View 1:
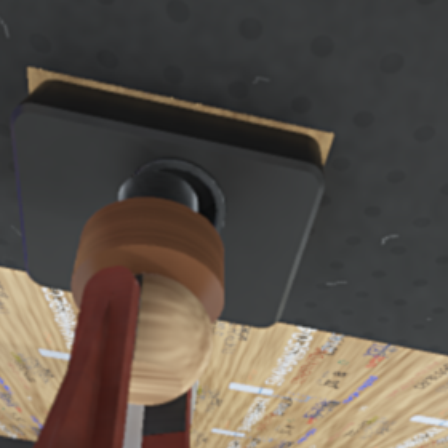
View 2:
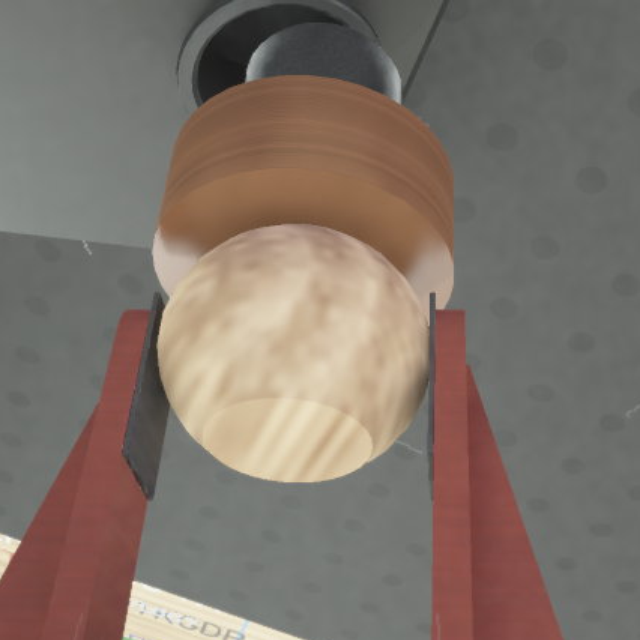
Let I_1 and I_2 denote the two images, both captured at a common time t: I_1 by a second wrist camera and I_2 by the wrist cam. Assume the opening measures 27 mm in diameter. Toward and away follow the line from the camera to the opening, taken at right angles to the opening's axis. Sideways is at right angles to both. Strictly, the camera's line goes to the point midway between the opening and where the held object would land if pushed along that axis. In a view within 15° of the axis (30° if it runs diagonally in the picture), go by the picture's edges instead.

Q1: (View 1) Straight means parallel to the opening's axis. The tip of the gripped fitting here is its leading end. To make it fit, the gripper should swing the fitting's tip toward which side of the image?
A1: Right

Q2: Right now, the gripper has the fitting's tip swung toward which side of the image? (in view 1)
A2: Left
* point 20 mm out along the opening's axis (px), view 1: (164, 244)
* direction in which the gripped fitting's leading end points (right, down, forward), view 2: [0.00, -0.83, 0.55]
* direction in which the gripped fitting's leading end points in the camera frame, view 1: [0.00, -0.83, 0.55]

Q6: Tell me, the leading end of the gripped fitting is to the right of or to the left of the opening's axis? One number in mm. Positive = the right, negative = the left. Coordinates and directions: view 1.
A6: -5.4
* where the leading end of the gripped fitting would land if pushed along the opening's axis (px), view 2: (320, 64)

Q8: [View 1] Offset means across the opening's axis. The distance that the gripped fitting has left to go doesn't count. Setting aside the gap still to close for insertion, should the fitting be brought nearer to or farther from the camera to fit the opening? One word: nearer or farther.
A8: farther

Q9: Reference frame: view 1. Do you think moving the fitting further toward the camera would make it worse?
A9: Yes
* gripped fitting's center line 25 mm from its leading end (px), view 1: (152, 262)
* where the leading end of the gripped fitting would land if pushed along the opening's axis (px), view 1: (161, 194)

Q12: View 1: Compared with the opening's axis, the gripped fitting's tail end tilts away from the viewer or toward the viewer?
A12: away

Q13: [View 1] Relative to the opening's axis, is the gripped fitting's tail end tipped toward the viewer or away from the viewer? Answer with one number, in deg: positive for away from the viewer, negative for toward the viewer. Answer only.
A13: 10
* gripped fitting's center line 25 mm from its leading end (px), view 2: (313, 202)
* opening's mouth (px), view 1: (174, 210)
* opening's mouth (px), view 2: (284, 82)
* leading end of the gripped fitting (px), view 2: (325, 83)
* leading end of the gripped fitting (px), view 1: (158, 201)
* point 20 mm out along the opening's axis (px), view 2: (302, 168)

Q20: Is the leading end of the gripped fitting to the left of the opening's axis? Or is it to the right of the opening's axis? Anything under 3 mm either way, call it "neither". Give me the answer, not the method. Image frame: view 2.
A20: right

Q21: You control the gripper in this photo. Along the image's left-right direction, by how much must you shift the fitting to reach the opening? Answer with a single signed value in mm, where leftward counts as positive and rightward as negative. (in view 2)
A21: +6.3 mm
